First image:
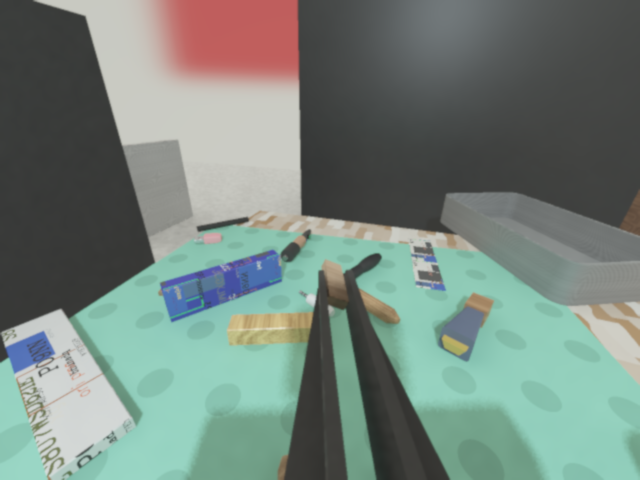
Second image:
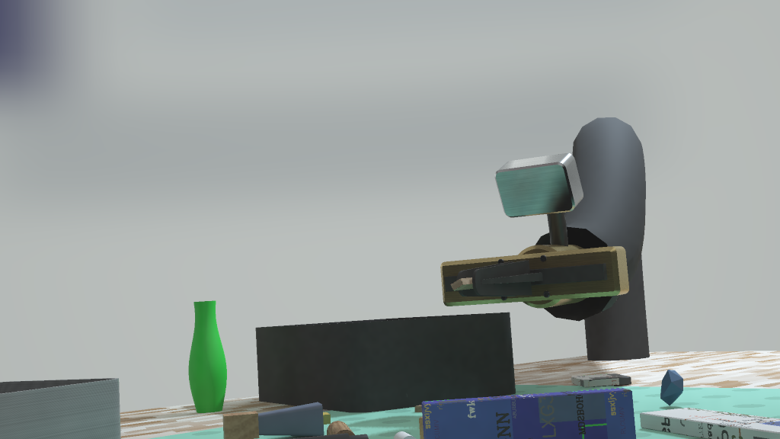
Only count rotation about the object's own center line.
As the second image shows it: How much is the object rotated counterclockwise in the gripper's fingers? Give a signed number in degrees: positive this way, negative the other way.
+24

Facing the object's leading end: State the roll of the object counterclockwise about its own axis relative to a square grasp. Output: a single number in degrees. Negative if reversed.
+24

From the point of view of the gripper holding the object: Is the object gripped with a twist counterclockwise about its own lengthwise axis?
No
